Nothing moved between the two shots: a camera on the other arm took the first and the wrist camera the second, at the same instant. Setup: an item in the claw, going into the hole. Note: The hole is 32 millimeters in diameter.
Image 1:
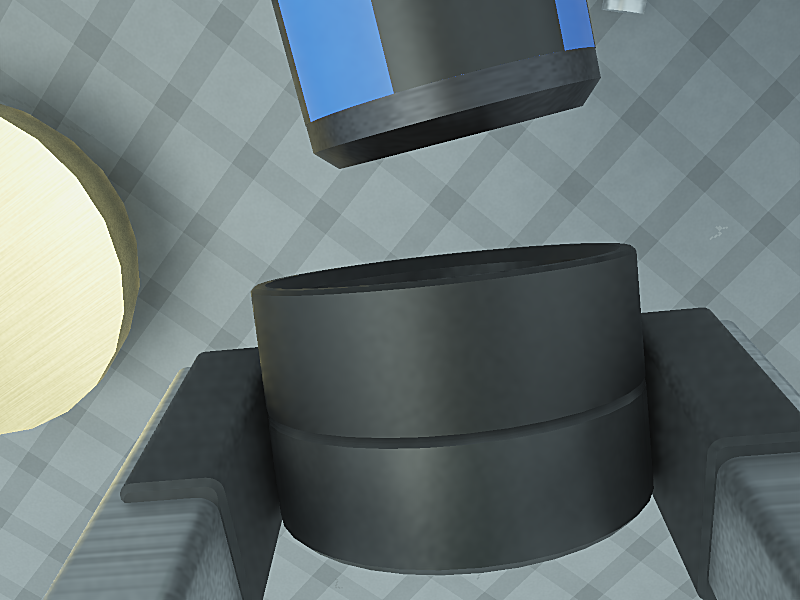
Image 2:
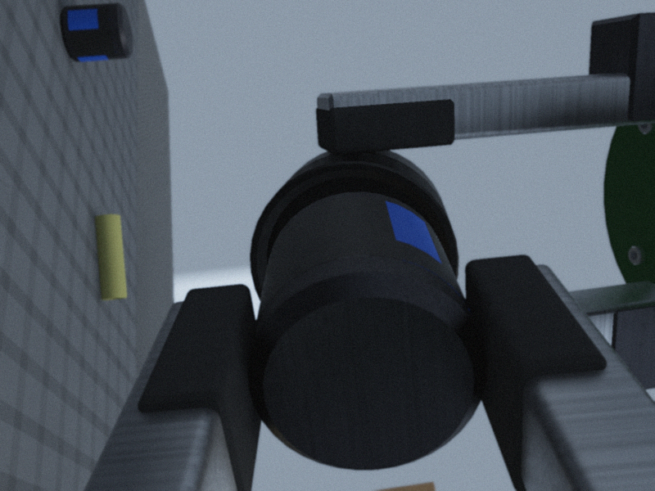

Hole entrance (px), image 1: [439, 264]
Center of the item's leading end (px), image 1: [458, 138]
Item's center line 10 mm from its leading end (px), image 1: [433, 32]
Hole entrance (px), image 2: [352, 266]
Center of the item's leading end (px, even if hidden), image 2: [355, 270]
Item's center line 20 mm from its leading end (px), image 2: [362, 338]
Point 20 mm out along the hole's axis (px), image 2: [343, 307]
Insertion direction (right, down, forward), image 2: [0.11, -0.29, 0.95]
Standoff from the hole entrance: 12.0 mm
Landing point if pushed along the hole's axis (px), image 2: [359, 249]
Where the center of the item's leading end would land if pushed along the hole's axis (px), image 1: [470, 261]
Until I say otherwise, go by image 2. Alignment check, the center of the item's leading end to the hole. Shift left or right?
Left
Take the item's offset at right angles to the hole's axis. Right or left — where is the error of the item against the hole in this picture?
Right
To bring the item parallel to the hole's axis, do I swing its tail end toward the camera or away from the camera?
Toward
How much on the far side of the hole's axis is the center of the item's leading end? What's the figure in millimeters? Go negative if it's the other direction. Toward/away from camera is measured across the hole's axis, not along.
-3.3
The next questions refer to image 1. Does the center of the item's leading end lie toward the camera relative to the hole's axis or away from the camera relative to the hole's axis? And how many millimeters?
1.4 mm toward
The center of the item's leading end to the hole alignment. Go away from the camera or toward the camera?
Away
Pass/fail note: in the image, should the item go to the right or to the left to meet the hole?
To the left
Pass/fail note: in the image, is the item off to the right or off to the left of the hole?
Off to the right
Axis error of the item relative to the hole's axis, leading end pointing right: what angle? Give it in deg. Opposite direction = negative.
8
